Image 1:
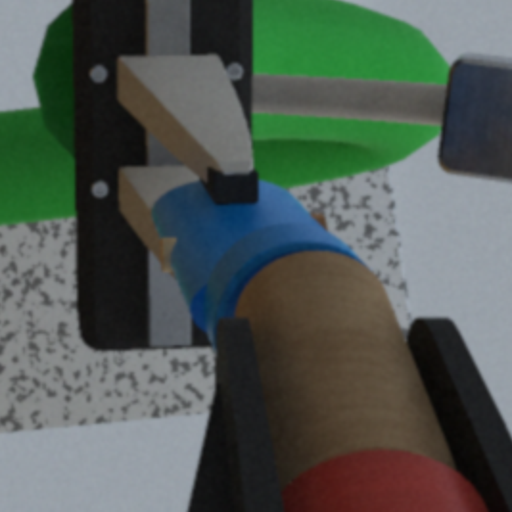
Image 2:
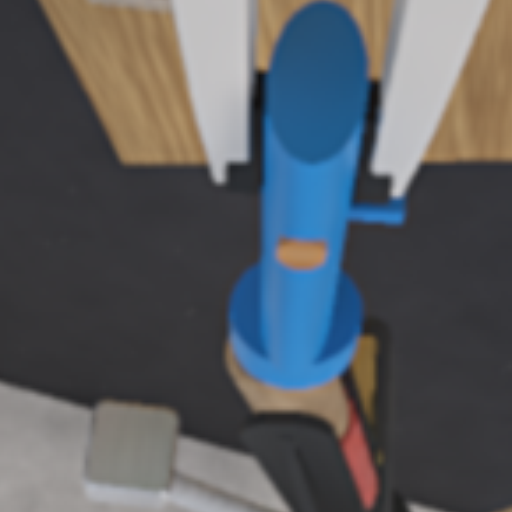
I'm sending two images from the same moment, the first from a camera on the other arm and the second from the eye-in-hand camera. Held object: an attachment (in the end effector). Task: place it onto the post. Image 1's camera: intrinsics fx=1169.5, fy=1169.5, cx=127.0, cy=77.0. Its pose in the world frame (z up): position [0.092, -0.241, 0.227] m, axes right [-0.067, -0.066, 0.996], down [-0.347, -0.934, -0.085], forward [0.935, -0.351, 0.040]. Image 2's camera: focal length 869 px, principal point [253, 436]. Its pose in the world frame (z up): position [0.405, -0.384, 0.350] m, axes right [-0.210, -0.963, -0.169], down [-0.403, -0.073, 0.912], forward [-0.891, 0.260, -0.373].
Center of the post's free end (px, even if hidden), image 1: [310, 313]
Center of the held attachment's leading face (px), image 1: [302, 328]
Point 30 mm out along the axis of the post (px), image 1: [285, 218]
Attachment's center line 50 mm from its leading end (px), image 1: [243, 238]
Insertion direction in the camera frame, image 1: [0.00, 0.35, -0.94]
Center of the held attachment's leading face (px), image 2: [293, 334]
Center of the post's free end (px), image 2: [273, 345]
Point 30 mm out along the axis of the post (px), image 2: [242, 277]
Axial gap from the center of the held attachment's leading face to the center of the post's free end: 4.5 mm
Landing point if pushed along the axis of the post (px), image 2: [297, 343]
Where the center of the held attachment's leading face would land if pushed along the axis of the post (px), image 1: [306, 345]
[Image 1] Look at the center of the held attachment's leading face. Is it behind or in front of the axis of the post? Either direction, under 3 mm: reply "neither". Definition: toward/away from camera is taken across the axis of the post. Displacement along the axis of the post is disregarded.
Behind
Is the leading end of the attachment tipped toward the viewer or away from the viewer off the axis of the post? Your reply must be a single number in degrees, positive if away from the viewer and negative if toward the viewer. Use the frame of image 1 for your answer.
-11
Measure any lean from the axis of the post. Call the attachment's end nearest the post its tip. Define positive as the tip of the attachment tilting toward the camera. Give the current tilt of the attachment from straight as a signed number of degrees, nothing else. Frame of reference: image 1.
11
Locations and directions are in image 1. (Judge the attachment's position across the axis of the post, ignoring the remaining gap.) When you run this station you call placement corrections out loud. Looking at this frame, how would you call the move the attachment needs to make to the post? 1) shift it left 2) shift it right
2
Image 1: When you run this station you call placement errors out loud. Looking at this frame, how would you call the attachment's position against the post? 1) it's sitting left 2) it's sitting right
1
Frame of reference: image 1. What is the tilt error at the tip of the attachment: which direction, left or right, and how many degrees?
Right, 8°
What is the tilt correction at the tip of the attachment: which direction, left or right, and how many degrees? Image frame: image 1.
Left, 8°
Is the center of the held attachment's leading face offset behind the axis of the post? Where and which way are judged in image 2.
No
